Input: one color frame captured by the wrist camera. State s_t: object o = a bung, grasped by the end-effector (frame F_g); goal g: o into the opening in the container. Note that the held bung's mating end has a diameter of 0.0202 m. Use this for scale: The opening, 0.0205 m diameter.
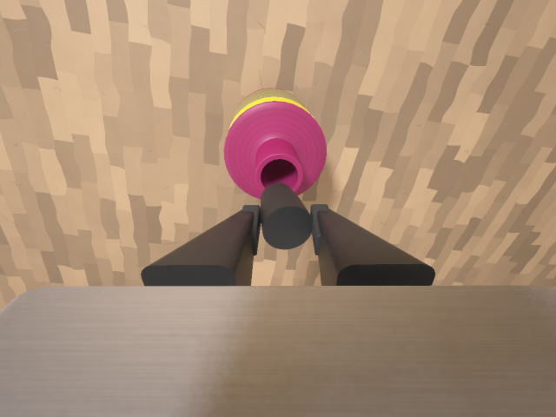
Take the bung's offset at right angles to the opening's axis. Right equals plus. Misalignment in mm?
-2.7 mm
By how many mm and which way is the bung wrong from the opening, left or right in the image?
2.7 mm left
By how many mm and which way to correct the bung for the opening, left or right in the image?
2.7 mm right
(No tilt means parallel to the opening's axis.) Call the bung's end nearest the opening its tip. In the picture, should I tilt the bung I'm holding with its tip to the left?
No
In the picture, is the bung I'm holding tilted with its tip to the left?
Yes
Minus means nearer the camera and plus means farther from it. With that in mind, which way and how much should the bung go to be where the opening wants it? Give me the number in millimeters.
-3.4 mm
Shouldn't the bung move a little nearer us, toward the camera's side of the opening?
Yes
